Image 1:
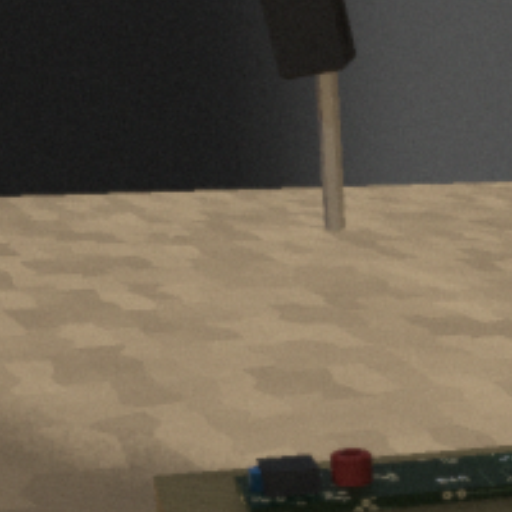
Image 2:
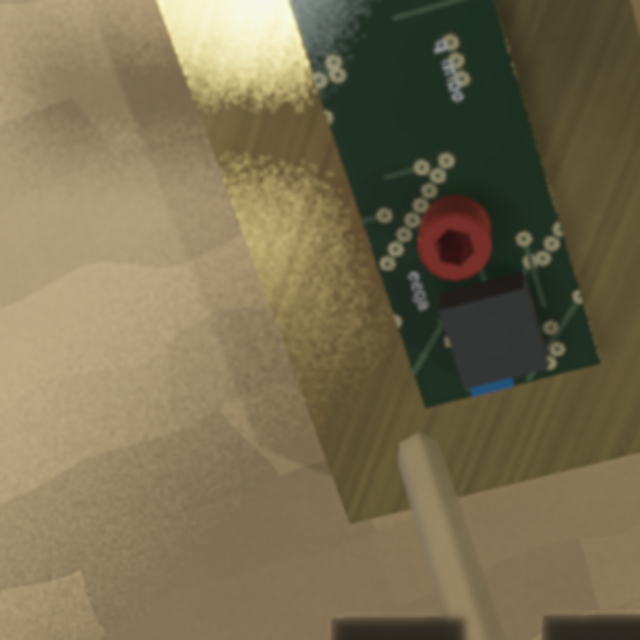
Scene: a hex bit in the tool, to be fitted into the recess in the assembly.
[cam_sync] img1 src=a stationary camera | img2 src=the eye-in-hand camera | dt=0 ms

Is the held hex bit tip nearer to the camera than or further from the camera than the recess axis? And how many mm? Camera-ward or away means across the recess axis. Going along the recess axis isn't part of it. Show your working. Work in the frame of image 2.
Image 2: tip at (417, 451), recess at (454, 247)
Image 1: tip at (335, 229), recess at (351, 453)
Let g be the gap along the axis, d the offset away from image 2's camera, and s the offset to the right in image 2
s ≈ -2.6 mm
In image 2 it looks 16.8 mm out along the axis: 0.39 g + 0.92 d + 0.02 s = 16.8
In image 1 it looks 39.9 mm out along the axis: 0.96 g + 0.04 d - 0.27 s = 39.9
Solving: g = 40.8 mm, d = 1.0 mm
Answer: Further, 1.0 mm
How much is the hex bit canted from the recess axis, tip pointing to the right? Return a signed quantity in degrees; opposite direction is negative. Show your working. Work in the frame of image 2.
Tip at (417, 451)
20 mm back along its center line: (462, 591)
If it were straight, that would be at (408, 596)
The difference has a component of 53.0 px to the right
At about 14.24 px/mm, that's 53.0 / 14.24 = 3.7 mm
Its tail end leans asin(3.7 / 20) = 11° that way, so its tip points to the left
Answer: -11
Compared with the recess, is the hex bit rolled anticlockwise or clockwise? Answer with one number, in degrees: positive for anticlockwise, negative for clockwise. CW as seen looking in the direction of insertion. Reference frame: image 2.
-17
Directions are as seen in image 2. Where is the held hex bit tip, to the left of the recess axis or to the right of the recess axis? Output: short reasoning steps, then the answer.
Tip at (417, 451), recess at (454, 247)
Gap along the axis ≈ 40.7 mm
Pushed straight in, it lands at (430, 256)
Its miss has a component of 24.0 px to the left
Scale that way ≈ 9.39 px/mm
Offset = 24.0 / 9.39 = 2.6 mm
Answer: Left
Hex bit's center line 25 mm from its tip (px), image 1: (326, 84)
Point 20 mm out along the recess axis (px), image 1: (345, 347)
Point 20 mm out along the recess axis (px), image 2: (452, 329)
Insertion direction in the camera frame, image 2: [0.04, -0.34, 0.94]
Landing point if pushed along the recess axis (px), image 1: (346, 449)
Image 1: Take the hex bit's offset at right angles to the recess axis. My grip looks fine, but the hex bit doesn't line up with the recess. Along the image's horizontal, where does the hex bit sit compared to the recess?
To the left of it.
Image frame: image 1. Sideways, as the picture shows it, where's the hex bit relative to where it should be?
Too far left
